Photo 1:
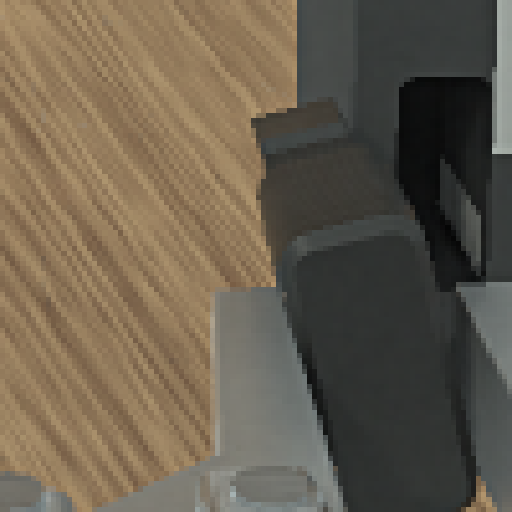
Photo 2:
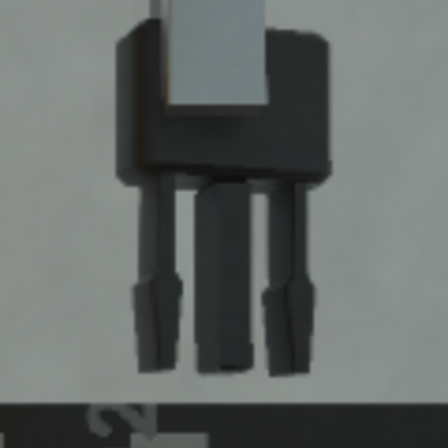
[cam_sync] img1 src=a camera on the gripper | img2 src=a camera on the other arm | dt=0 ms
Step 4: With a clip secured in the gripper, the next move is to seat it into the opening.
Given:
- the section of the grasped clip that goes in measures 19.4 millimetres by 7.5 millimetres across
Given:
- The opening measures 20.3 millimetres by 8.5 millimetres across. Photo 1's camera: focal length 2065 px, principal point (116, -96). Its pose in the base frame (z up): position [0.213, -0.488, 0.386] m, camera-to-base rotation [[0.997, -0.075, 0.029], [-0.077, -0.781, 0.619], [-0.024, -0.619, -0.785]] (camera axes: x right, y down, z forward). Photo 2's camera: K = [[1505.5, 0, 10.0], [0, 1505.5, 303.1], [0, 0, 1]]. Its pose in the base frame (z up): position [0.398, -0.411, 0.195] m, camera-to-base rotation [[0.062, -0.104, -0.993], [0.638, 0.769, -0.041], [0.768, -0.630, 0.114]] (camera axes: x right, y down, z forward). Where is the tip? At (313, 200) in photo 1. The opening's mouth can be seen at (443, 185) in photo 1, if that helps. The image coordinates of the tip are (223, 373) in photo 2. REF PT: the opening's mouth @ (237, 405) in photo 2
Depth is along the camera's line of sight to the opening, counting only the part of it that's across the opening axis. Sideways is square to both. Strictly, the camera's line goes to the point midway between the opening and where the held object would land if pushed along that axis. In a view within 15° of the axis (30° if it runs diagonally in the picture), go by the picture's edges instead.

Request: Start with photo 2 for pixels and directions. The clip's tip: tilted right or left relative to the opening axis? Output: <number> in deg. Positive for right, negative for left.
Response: -1
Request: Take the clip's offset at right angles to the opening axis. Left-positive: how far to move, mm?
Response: -1 mm
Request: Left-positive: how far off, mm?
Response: 1 mm
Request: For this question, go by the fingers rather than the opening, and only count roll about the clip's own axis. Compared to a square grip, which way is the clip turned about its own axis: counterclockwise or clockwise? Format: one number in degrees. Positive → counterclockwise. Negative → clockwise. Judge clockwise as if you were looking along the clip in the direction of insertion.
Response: 13
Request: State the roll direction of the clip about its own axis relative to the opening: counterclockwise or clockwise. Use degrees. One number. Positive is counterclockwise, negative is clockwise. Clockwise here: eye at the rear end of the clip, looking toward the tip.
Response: 13
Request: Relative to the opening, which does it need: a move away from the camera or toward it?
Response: toward
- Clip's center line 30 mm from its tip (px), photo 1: (364, 335)
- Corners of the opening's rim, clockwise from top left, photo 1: (399, 77), (493, 75), (486, 290), (394, 292)
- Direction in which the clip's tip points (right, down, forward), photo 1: [-0.03, -0.19, 0.98]
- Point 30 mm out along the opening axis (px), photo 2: (233, 116)
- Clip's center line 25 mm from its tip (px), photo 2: (222, 151)
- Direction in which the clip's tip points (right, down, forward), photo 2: [-0.01, 0.99, -0.12]
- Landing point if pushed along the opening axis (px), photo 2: (224, 409)
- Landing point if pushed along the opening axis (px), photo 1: (307, 184)
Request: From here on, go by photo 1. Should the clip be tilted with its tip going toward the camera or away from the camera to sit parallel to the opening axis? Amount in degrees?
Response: Toward, 1°
